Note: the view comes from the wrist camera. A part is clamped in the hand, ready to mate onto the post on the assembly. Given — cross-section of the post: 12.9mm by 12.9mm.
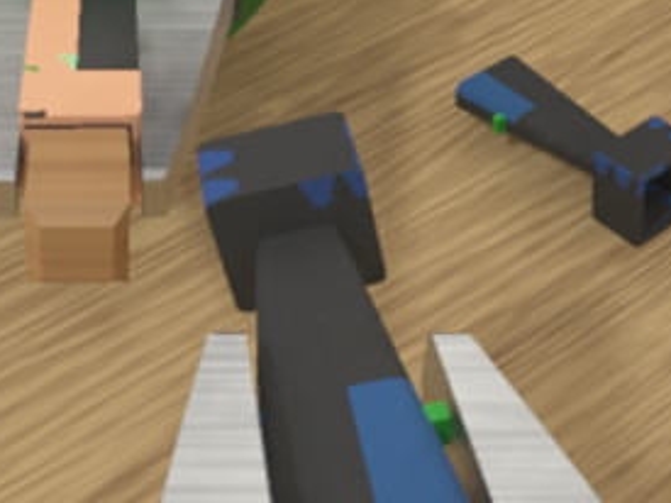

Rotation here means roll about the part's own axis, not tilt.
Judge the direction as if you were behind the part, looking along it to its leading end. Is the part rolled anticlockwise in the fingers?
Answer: yes
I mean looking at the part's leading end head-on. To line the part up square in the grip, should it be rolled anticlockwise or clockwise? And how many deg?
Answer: 16° anticlockwise
